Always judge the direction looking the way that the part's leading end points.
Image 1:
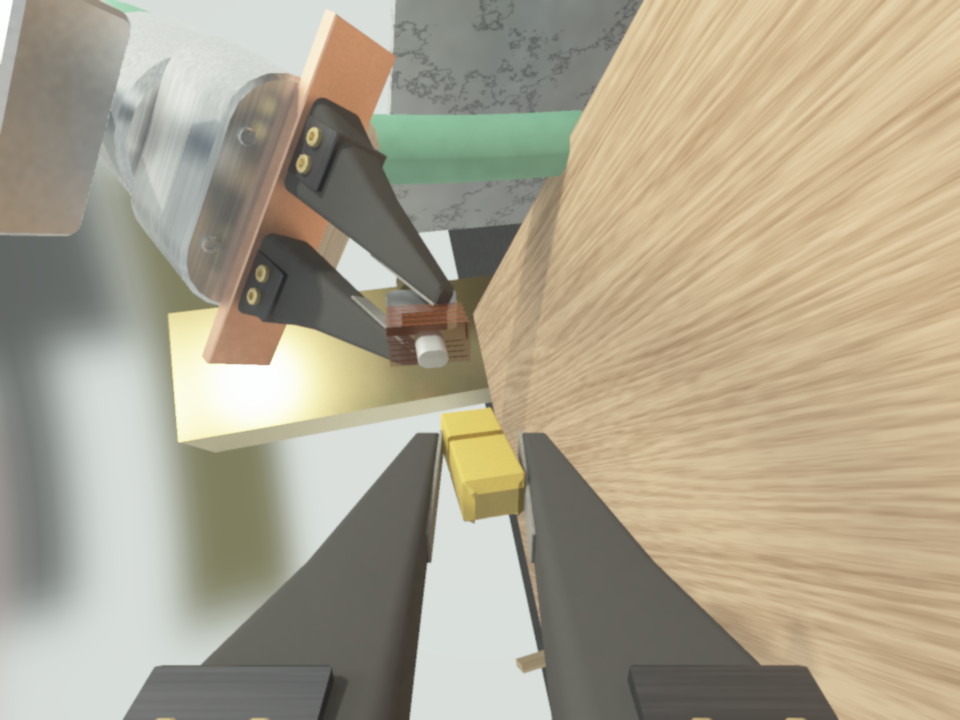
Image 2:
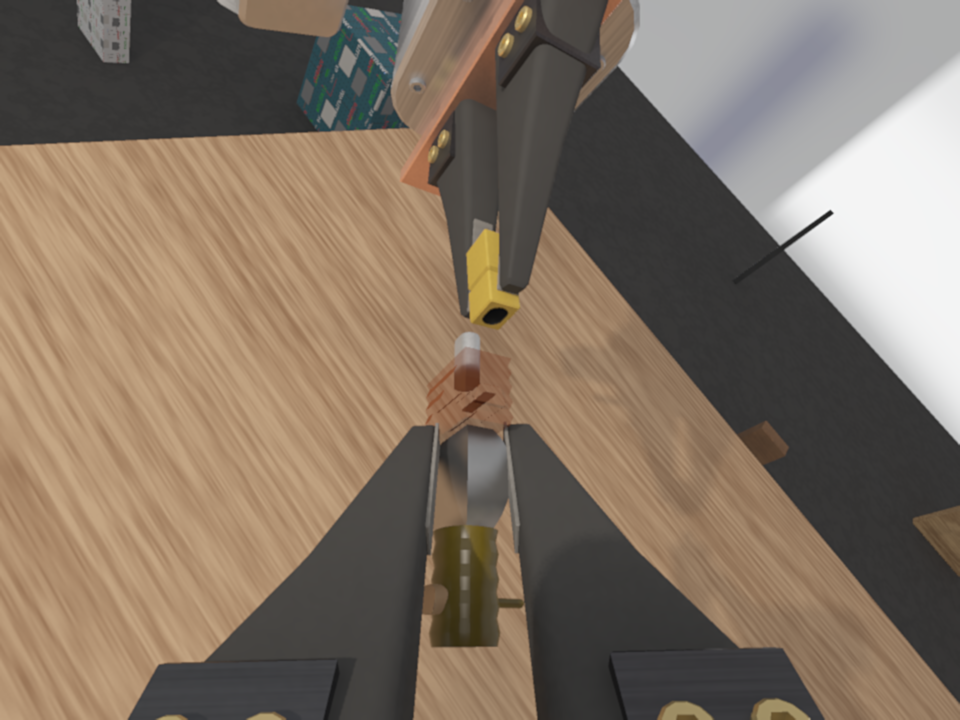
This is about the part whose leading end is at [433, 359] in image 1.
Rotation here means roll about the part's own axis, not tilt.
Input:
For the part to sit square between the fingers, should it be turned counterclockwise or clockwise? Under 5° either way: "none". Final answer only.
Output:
counterclockwise
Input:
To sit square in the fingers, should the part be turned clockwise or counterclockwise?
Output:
counterclockwise
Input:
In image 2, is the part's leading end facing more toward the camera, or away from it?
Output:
away
